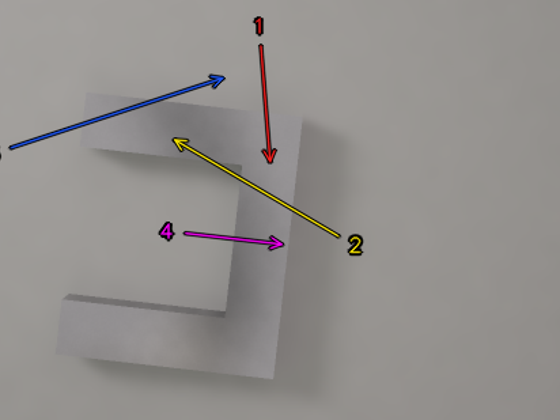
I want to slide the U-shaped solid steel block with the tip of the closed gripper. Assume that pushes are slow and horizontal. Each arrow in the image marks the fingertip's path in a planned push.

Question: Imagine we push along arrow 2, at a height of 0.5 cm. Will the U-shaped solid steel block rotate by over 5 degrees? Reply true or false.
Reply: true
